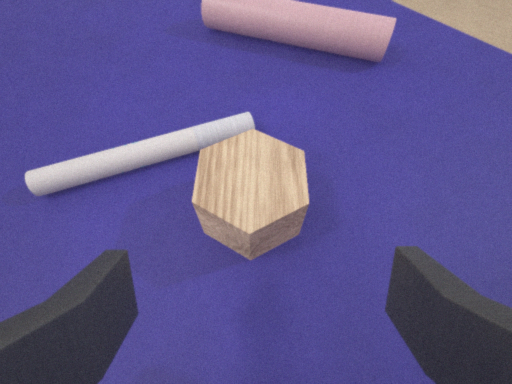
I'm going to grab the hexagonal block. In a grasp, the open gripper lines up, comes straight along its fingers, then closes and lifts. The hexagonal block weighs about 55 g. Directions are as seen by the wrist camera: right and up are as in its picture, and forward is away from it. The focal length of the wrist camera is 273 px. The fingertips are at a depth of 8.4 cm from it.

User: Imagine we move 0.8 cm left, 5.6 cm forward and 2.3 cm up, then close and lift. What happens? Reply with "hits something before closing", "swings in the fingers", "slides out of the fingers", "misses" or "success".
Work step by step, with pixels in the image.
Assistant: Open fingertips: (166, 202) and (320, 201)
Their height above the table: 2.4 cm
Way in: clear.
The fingers overlap it by 2.5 cm from their tips.
Width at the pads: 5.3 cm
Once gripped, the pads press on it head-on.
Weight: about 55 g
Center of mass: (251, 193)
The pads can hold that.
Answer: success

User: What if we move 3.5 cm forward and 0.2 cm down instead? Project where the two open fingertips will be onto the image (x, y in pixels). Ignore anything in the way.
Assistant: (169, 260) and (350, 258)
